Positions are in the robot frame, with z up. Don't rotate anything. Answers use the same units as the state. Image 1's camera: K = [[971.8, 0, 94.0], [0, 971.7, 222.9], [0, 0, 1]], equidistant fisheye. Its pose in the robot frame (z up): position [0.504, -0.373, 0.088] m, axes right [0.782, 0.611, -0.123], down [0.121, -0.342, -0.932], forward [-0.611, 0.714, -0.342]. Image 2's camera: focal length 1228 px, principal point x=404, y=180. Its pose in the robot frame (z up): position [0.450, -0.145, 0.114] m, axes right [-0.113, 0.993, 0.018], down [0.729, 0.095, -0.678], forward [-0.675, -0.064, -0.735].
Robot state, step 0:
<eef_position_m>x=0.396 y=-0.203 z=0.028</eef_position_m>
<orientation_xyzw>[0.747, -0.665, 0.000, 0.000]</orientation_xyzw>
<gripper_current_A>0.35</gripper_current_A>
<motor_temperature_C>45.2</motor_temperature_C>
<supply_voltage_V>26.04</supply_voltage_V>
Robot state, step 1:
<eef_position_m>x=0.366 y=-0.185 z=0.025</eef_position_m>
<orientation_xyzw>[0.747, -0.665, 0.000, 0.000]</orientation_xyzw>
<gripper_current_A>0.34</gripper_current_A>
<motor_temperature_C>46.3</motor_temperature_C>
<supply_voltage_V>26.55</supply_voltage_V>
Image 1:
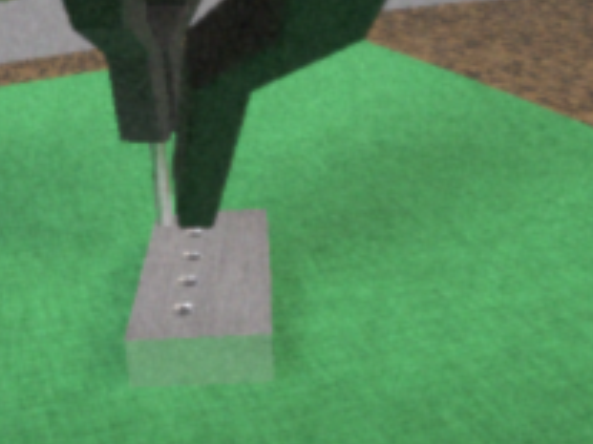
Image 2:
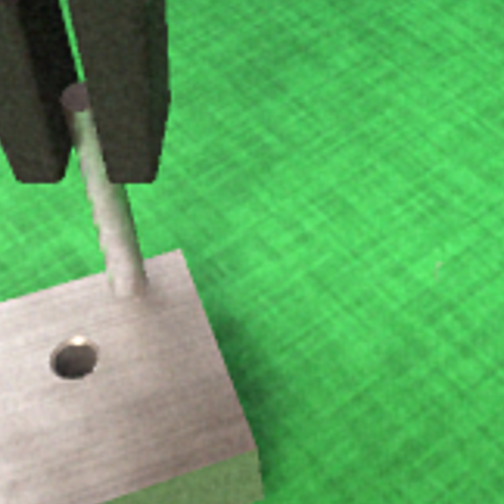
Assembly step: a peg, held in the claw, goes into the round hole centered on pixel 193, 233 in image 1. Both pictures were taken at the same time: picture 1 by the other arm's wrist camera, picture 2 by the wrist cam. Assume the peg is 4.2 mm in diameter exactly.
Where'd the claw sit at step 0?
x=0.396 y=-0.203 z=0.028
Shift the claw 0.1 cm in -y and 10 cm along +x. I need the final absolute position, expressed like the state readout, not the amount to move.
x=0.466 y=-0.186 z=0.025
